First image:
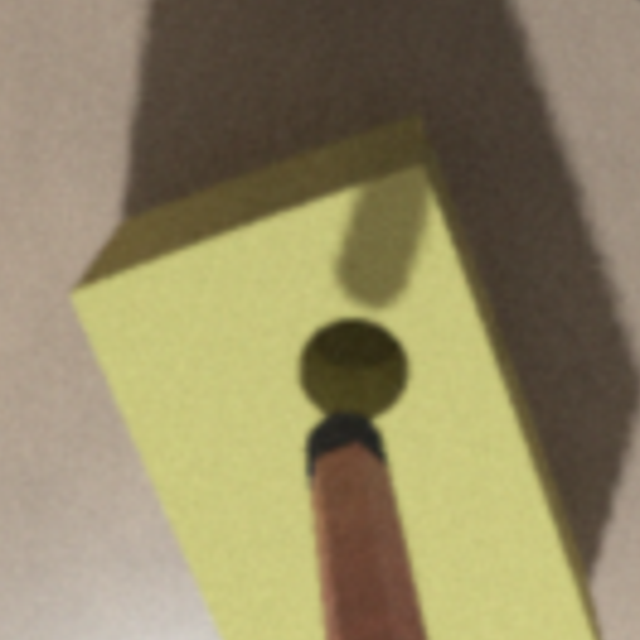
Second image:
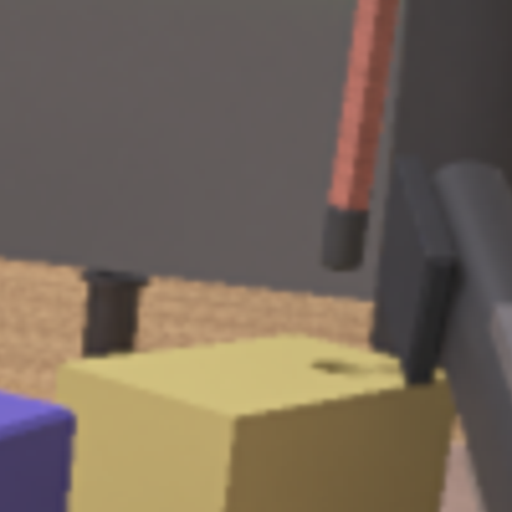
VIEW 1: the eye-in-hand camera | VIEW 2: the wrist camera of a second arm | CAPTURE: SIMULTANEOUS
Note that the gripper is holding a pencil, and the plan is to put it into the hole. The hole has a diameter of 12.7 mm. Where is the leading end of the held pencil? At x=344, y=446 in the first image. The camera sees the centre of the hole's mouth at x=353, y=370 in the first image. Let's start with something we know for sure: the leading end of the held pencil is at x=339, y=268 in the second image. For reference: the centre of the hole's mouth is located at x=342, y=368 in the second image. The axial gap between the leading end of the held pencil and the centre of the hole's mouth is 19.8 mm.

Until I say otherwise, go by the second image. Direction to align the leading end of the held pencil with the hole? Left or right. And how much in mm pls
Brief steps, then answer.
Leading end at x=339, y=268, hole at x=342, y=368
Gap along the axis ≈ 19.8 mm
Pushed straight in, it lands at x=327, y=367
Its miss has a component of 14.6 px left
Scale that way ≈ 5.08 px/mm
Offset = 14.6 / 5.08 = 2.9 mm
Final answer: right, 2.9 mm
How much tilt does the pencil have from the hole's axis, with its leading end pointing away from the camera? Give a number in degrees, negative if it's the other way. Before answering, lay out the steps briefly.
If it were straight, the pencil would be seen about 82° from end-on
It's seen about 79° from end-on
Its rear end leans 82 - 79 = 3° towards the camera, so its leading end points away from the camera
Final answer: 3
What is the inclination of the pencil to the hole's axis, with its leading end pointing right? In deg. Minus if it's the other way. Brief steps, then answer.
Leading end at x=339, y=268
50 mm back along its center line: x=377, y=11
If it were straight, that would be at x=366, y=9
The difference has a component of 10.8 px right
At about 5.25 px/mm, that's 10.8 / 5.25 = 2.1 mm
Its rear end leans asin(2.1 / 50) = 2° that way, so its leading end points left
Final answer: -2
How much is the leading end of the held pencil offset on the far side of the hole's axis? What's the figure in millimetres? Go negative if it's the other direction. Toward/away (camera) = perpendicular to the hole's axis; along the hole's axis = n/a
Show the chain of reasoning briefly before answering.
The second image: leading end at x=339, y=268, hole at x=342, y=368
The first image: leading end at x=344, y=446, hole at x=353, y=370
Let g be the gap along the axis, d the offset away from the second image's camera, and s the offset to the right in the second image
s ≈ -2.9 mm
In the second image it looks 19.1 mm out along the axis: 0.98 g + 0.2 d = 19.1
In the first image it looks -0.2 mm across the axis (right is positive): -0.86 d + 0.5 s = -0.2
Solving: g = 19.8 mm, d = -1.5 mm
Final answer: -1.5
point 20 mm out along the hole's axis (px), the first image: x=349, y=418
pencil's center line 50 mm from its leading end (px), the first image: x=372, y=621
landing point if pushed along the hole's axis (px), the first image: x=348, y=396
